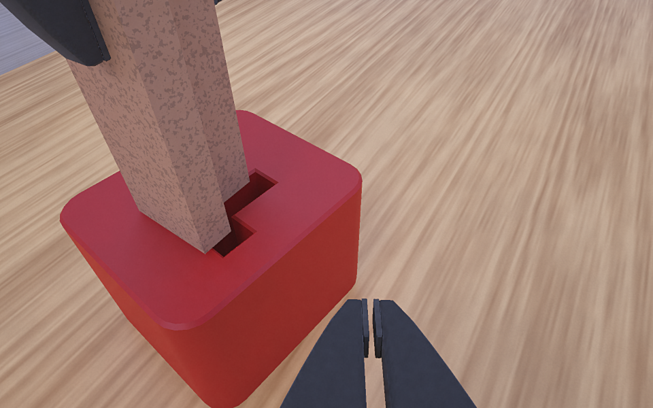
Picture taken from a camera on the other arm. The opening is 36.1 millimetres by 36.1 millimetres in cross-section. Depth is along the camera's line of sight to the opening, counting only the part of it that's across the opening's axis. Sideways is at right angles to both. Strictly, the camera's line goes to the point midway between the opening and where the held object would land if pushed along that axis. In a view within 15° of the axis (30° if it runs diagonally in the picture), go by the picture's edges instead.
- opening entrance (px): [229, 201]
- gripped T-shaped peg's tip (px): [207, 202]
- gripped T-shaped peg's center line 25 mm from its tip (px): [190, 148]
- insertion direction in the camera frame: [0.02, 0.70, 0.71]
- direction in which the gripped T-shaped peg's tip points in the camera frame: [0.02, 0.70, 0.71]
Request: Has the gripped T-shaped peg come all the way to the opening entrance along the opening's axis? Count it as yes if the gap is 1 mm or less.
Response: yes
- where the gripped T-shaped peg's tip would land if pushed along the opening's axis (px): [207, 203]
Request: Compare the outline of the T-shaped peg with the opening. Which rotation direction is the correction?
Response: Clockwise
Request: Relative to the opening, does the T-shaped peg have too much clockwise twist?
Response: No.
